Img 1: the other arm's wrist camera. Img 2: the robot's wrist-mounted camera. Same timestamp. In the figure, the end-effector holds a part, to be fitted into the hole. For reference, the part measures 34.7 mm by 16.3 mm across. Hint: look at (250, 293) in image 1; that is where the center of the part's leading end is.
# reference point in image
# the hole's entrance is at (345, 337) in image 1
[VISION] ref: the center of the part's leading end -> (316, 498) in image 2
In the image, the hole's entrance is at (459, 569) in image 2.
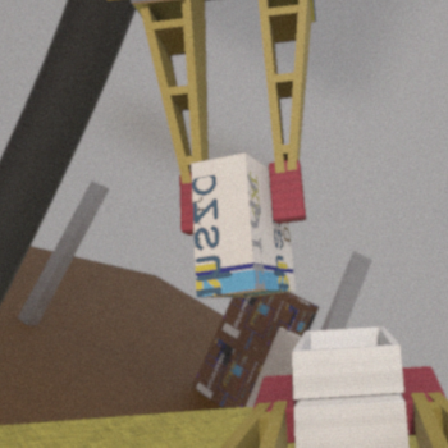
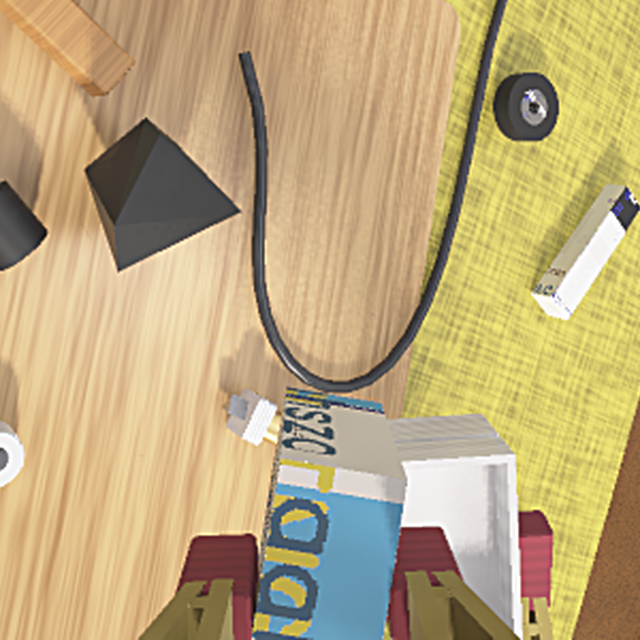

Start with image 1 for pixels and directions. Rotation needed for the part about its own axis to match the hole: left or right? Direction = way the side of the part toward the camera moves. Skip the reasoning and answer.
Right

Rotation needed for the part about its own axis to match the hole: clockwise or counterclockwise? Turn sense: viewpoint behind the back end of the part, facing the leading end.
Counterclockwise

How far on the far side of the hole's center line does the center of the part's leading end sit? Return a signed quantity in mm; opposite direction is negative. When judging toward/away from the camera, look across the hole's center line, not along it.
22

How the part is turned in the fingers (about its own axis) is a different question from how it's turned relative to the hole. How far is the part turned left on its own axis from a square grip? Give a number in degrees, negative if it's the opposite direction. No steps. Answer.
12

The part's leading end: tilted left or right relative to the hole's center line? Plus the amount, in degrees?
Right, 3°

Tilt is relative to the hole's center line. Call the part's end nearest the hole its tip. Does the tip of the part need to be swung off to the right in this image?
No.

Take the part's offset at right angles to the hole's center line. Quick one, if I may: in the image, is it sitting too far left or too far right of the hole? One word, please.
left

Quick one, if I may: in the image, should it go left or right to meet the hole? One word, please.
right

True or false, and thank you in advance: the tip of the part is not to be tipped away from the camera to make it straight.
False

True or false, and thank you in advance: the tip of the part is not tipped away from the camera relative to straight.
True
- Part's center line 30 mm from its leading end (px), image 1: (243, 192)
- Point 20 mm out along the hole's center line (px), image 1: (340, 253)
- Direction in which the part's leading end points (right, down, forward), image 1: [0.12, 0.94, -0.32]
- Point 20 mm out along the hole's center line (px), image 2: (491, 634)
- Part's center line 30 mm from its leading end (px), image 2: (320, 583)
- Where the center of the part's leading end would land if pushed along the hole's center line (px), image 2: (311, 471)
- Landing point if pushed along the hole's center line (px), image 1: (251, 334)

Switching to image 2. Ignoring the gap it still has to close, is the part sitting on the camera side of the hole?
Yes
